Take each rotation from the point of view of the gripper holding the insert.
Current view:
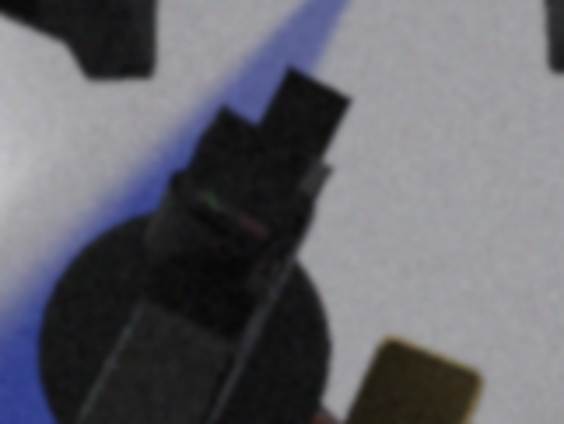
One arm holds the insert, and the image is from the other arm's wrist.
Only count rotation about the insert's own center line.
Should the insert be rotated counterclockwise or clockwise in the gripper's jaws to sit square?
Clockwise
